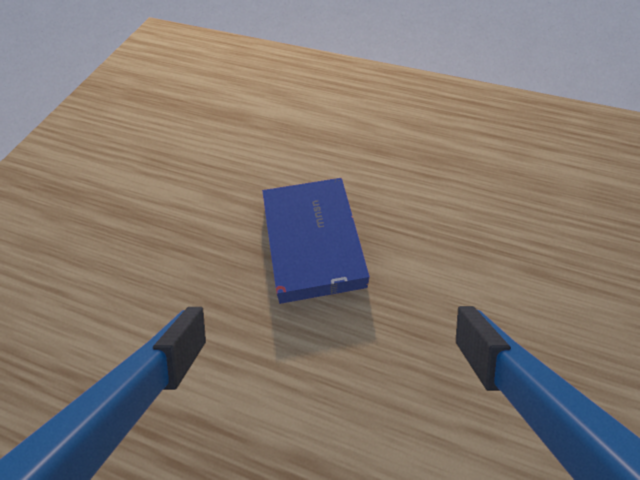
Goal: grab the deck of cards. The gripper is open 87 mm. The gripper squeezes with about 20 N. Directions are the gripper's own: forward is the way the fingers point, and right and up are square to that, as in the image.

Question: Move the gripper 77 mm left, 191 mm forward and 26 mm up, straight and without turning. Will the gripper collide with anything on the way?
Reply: Yes

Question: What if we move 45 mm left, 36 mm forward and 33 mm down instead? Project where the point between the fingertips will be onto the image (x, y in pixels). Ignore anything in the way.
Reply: (231, 357)

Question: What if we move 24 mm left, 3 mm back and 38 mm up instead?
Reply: (254, 220)

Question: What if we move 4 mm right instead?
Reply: (342, 324)

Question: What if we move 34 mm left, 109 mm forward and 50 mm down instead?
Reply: (276, 322)

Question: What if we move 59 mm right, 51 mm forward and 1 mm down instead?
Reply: (455, 280)

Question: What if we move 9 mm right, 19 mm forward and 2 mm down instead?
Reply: (352, 307)

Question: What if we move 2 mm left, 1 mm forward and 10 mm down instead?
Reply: (322, 349)
